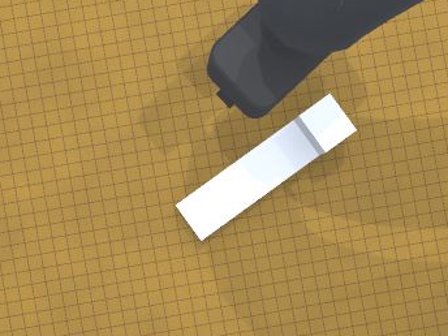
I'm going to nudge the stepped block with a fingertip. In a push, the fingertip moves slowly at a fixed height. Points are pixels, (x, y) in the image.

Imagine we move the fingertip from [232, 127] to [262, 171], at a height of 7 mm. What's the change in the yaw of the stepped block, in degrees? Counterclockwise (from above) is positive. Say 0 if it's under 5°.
23
